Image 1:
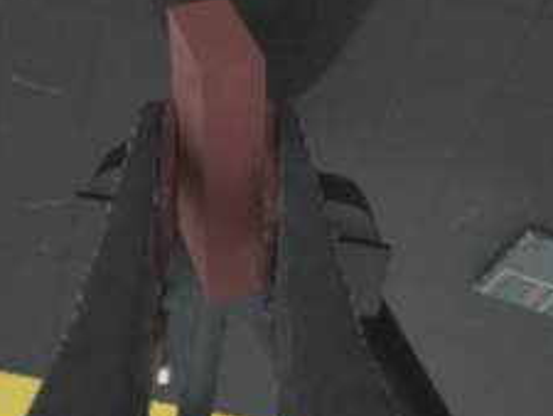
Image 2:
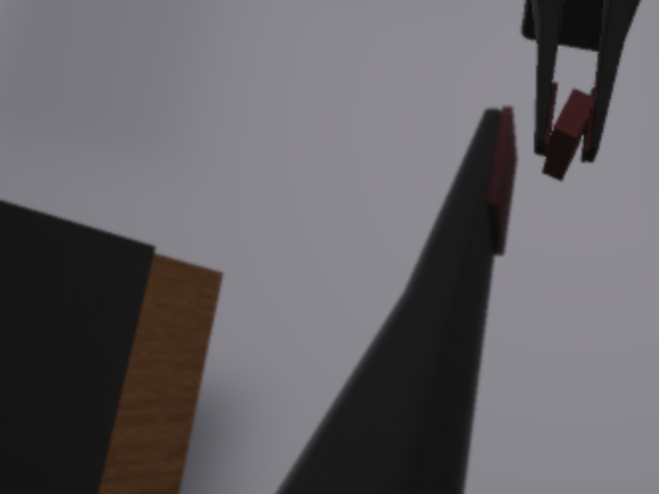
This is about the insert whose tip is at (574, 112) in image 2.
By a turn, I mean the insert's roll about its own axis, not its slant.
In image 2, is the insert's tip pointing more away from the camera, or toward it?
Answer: Toward
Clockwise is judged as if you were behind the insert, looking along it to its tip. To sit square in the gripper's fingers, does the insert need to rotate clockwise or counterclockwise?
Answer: Clockwise
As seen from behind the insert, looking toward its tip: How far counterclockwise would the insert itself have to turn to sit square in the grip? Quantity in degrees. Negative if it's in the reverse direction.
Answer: -17
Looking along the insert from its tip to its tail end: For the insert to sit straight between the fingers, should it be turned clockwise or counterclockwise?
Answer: Counterclockwise
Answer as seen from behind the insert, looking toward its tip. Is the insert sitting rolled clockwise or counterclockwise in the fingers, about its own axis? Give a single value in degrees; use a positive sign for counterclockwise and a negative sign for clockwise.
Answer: 17
